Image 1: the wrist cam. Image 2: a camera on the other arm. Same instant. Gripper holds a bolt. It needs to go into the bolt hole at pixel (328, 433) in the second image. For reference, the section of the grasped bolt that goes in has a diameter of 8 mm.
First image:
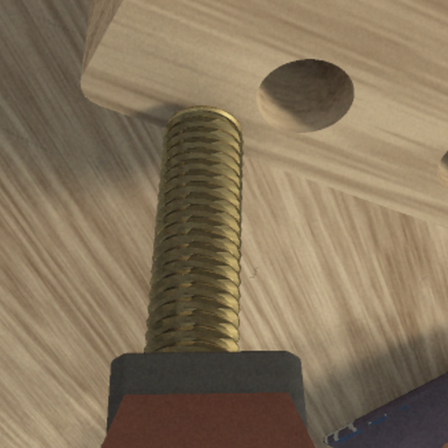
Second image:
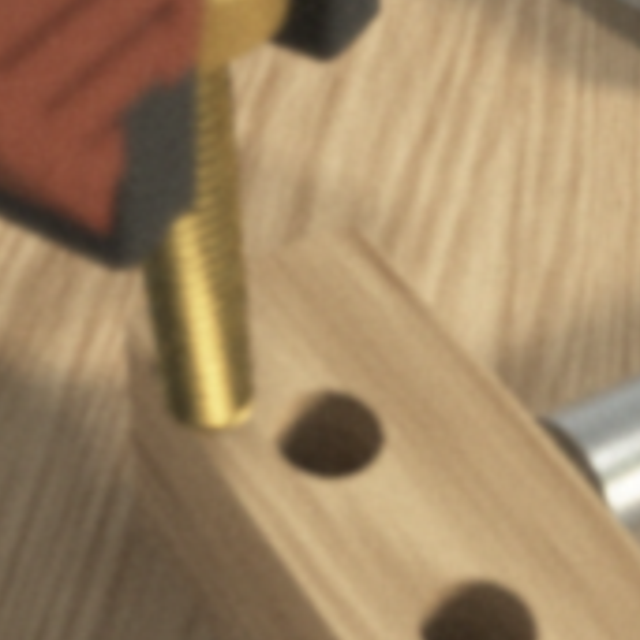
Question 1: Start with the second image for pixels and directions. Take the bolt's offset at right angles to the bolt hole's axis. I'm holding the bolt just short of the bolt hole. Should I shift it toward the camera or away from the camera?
I should shift it toward the camera.
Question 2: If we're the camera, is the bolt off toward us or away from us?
away from us
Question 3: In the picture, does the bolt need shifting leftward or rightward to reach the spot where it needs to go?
It needs shifting rightward.
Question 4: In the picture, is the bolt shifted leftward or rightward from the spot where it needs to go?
It's shifted leftward.
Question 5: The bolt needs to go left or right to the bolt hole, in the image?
Right
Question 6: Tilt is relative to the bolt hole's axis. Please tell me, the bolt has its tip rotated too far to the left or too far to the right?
Too far to the right.
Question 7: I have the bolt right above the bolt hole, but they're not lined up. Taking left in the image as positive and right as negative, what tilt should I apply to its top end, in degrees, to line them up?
-4°
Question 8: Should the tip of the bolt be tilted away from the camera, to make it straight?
No
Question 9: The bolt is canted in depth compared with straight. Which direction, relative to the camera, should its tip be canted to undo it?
Toward the camera
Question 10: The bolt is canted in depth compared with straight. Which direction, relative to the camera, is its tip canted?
Away from the camera
